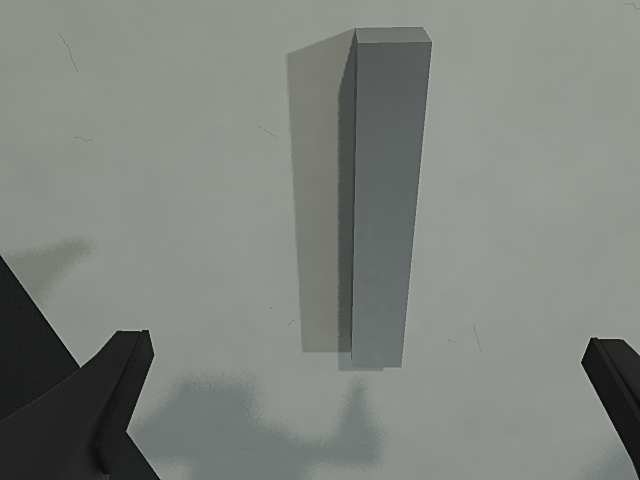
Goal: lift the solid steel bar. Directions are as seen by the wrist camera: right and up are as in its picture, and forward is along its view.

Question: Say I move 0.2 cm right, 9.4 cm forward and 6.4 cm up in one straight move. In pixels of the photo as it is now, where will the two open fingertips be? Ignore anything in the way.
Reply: [230, 139] and [472, 142]

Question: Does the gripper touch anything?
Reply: No.

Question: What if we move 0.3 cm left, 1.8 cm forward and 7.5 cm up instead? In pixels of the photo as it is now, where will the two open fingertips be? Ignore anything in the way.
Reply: [160, 37] and [536, 41]

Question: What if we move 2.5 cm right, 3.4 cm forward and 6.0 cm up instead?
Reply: [275, 112] and [613, 117]

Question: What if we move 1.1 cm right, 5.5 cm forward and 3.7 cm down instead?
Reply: [238, 423] and [534, 428]

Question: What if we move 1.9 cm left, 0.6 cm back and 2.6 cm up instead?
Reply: [52, 224] and [509, 231]
